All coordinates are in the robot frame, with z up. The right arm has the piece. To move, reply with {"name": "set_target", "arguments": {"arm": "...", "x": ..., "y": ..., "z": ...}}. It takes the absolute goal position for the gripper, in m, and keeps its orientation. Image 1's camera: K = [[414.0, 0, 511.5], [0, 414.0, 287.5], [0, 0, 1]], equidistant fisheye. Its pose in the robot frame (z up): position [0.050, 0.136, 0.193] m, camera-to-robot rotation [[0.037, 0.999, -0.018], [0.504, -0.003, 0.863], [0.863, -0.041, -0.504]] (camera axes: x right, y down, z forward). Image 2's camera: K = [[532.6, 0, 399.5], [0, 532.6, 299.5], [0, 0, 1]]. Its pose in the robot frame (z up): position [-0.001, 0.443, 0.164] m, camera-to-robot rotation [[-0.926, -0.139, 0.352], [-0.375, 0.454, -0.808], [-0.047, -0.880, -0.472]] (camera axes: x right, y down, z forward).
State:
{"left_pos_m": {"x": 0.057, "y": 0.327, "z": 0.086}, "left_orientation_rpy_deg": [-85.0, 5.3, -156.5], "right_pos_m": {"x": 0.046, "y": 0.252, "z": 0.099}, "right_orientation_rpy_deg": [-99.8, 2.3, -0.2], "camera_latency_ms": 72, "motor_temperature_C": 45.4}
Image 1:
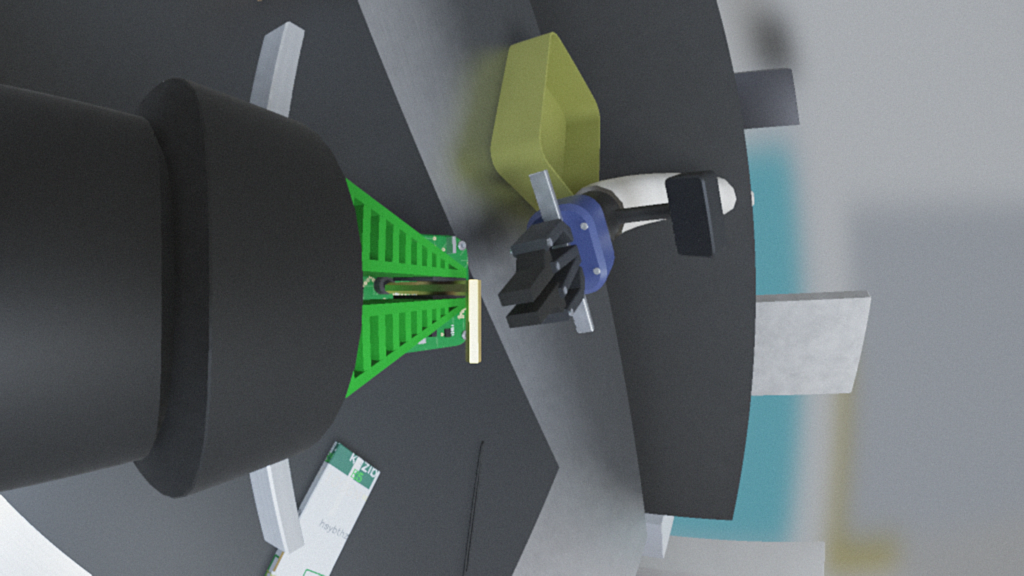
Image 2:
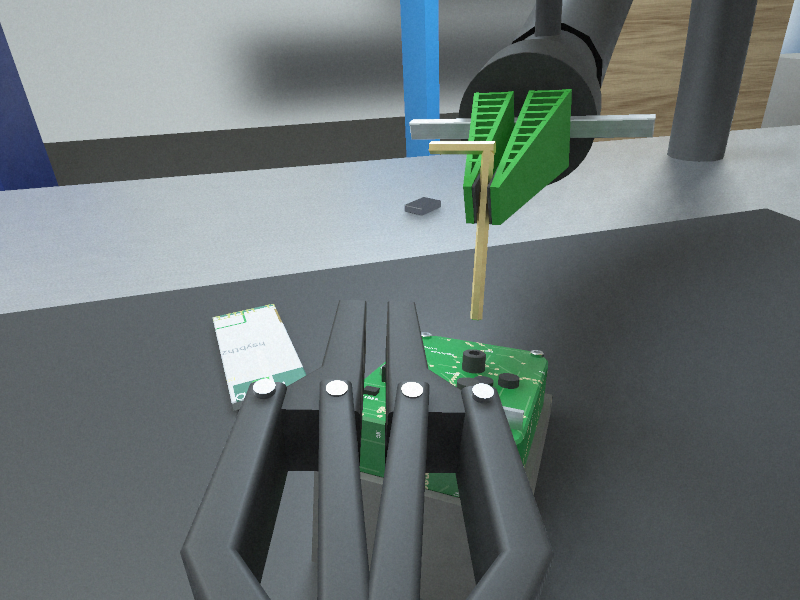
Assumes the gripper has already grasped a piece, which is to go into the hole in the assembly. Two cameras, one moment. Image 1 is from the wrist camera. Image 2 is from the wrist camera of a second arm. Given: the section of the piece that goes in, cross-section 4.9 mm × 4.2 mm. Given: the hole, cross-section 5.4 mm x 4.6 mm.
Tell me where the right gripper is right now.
{"x": 0.046, "y": 0.252, "z": 0.099}
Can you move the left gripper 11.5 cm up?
{"name": "set_target", "arguments": {"arm": "left", "x": 0.057, "y": 0.327, "z": 0.201}}
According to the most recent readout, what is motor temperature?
45.4 C
